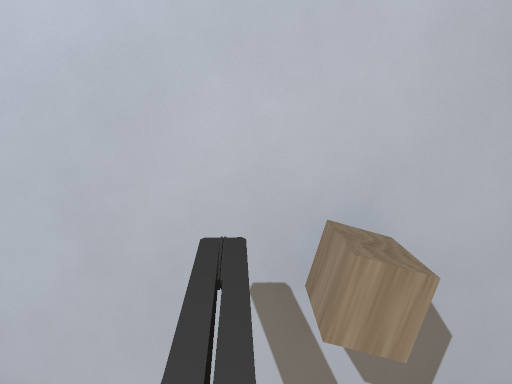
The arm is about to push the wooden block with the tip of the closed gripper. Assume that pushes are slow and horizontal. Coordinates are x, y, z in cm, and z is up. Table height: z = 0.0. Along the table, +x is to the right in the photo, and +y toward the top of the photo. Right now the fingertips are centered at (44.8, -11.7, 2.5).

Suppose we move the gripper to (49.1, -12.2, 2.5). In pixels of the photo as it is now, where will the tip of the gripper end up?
(349, 254)

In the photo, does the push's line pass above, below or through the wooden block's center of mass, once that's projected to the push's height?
Above it

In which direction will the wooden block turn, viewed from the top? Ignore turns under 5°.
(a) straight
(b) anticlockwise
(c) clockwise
c

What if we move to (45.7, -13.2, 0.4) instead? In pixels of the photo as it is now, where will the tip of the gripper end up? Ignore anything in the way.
(250, 259)

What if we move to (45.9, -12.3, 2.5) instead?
(257, 258)
